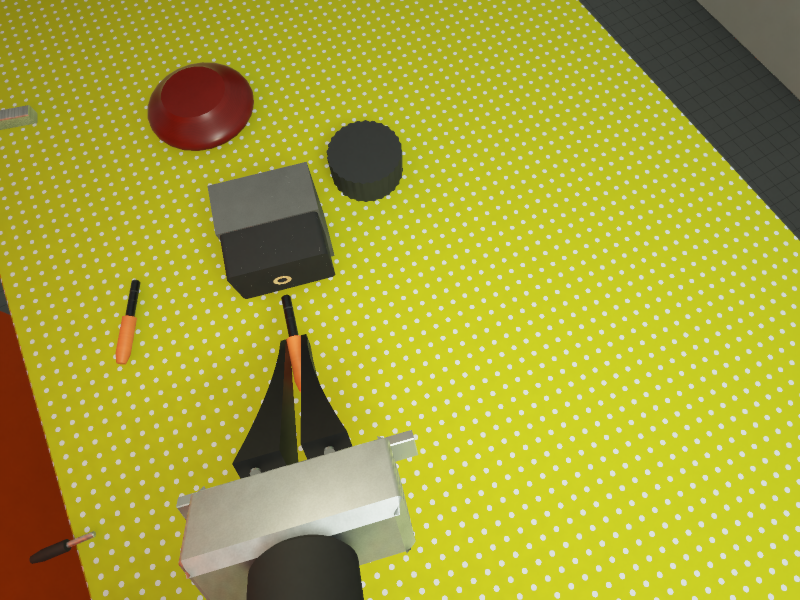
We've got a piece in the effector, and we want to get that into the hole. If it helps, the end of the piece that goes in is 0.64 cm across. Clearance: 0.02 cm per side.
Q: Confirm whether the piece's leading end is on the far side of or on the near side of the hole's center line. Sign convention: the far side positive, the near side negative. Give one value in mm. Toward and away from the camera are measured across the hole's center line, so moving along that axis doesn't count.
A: 0.0
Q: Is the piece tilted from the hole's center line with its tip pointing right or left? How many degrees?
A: 0°
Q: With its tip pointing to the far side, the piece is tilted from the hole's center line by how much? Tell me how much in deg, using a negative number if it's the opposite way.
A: 0
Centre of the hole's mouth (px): (282, 280)
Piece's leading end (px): (285, 296)
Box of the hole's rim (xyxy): [277, 277, 287, 282]
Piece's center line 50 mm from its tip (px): (300, 367)
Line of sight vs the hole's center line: 65°
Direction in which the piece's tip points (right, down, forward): [-0.26, -0.91, 0.33]
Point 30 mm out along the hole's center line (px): (291, 321)
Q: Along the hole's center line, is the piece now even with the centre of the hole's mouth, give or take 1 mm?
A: No
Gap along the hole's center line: 11.8 mm
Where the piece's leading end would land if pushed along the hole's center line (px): (282, 280)
